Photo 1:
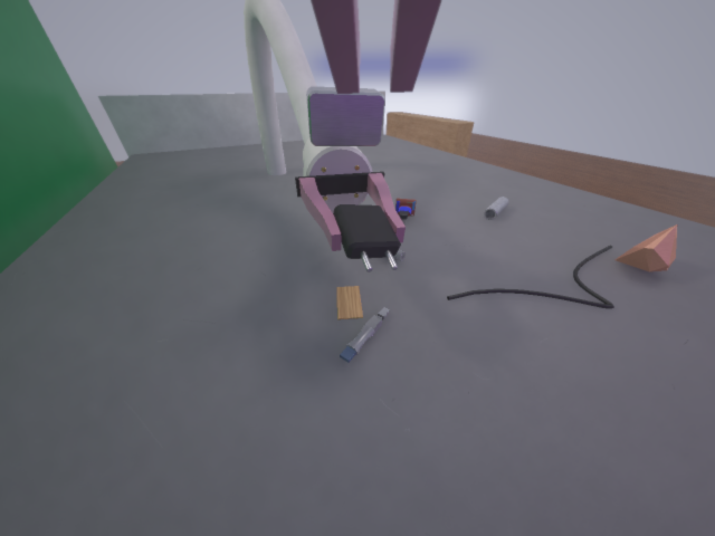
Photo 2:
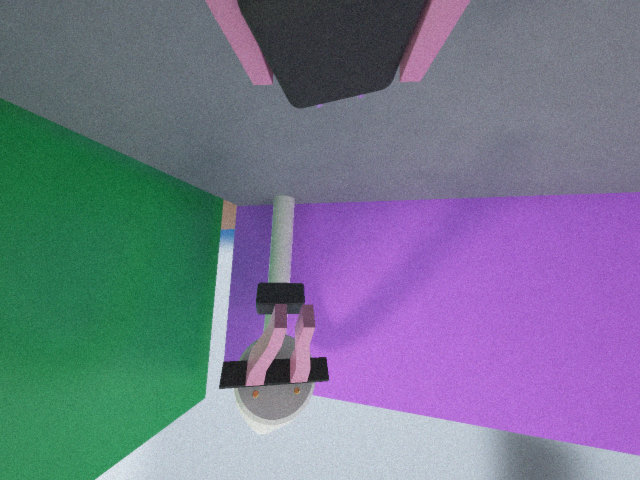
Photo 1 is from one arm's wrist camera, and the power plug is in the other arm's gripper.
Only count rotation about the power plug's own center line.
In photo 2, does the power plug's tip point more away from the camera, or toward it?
Away
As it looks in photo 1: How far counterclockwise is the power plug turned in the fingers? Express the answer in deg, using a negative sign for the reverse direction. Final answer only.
-10
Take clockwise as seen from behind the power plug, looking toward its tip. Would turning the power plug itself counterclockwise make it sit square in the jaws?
No
